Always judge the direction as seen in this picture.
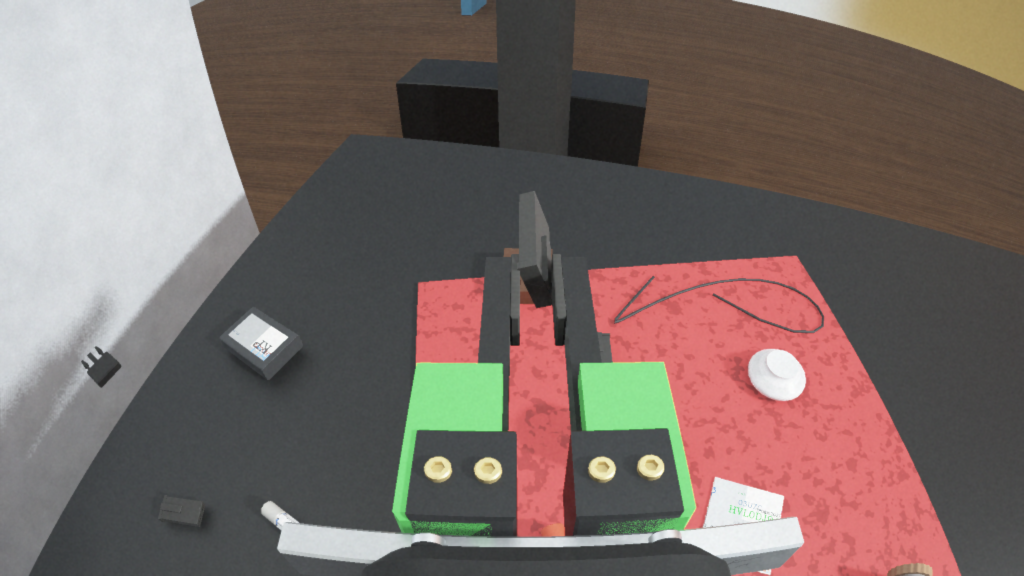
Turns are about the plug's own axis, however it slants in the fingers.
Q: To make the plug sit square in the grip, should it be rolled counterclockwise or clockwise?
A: Clockwise
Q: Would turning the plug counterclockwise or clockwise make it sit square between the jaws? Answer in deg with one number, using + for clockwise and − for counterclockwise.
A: +18
